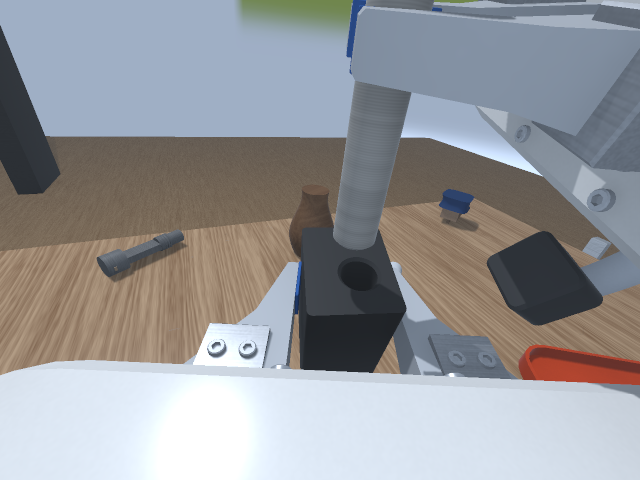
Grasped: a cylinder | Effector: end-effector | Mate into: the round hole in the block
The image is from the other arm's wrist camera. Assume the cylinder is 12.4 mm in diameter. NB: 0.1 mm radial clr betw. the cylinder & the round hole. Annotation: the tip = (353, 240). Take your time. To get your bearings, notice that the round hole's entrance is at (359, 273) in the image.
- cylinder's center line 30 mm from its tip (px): (373, 134)

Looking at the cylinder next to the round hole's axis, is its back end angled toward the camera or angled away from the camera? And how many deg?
away, 10°

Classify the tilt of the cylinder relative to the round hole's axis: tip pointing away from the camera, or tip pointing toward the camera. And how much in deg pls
toward, 10°
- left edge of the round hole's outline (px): (341, 268)

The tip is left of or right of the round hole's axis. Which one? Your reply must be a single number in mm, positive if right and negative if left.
-4.4
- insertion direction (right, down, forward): [-0.08, 0.72, 0.69]

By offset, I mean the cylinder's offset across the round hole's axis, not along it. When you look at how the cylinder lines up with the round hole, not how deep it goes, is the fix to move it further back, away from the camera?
Yes

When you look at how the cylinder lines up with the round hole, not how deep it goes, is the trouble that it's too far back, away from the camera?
No
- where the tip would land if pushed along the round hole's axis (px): (345, 273)
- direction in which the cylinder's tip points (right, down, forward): [-0.09, 0.83, 0.55]

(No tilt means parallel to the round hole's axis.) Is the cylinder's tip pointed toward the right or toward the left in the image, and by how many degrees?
Toward the right, 2°

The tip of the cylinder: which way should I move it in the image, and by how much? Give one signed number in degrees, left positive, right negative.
2°
